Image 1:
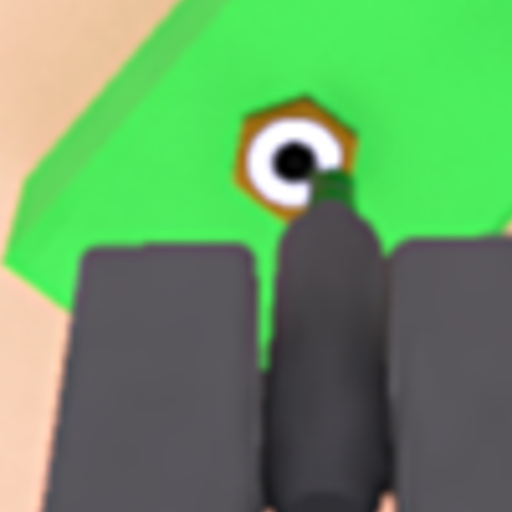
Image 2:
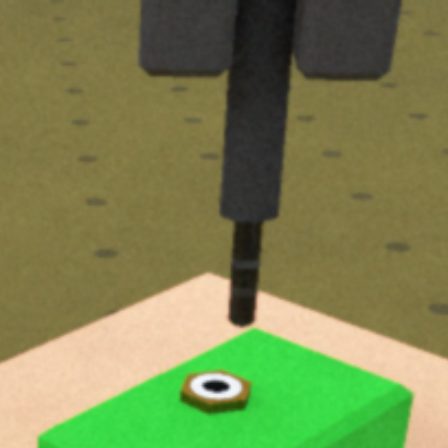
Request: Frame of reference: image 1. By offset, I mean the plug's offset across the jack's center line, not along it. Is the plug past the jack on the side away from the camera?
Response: No

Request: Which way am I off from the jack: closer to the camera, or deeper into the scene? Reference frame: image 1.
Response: Closer to the camera.

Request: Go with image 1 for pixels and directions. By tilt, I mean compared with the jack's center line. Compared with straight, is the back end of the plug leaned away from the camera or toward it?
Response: Toward the camera

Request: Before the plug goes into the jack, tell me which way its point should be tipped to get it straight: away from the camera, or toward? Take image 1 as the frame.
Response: Toward

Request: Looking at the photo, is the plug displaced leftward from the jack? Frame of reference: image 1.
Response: No

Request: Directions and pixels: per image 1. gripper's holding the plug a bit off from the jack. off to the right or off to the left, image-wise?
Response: to the right

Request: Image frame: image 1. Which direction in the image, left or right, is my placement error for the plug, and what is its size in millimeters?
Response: Right, 2.6 mm
